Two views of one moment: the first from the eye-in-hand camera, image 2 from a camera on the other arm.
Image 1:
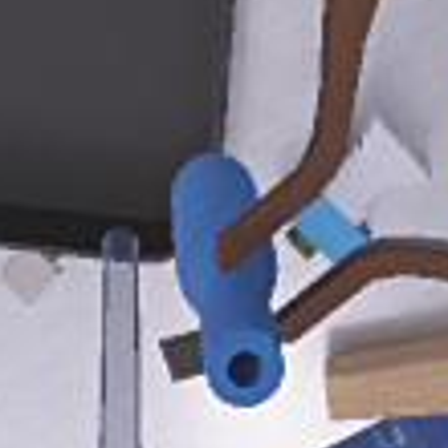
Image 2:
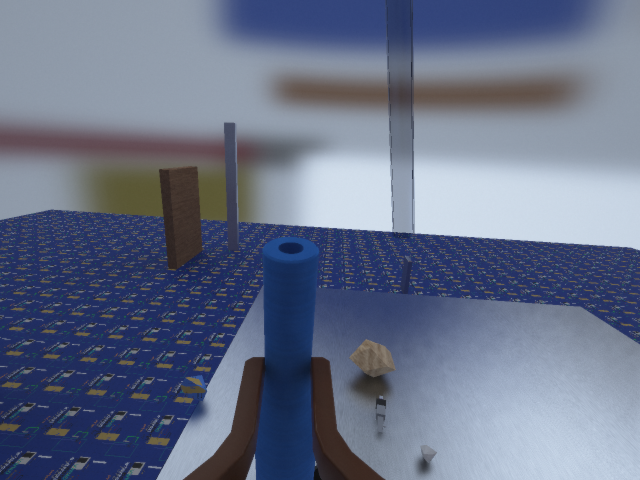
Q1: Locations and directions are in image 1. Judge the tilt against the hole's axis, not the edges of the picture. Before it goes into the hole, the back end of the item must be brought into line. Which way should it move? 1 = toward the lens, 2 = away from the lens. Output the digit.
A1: 1

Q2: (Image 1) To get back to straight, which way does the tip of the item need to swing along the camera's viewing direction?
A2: Away from the camera

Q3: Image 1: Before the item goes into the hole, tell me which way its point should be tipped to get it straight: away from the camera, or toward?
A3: Away

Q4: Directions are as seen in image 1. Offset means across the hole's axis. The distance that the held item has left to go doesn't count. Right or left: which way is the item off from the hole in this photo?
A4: It's off to the left.

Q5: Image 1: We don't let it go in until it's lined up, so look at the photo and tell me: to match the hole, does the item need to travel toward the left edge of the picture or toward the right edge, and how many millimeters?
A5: Toward the right edge, 15.7 mm

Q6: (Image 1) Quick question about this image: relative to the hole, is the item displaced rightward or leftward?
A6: It's displaced leftward.

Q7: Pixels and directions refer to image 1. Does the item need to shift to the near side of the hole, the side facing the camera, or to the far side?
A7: far
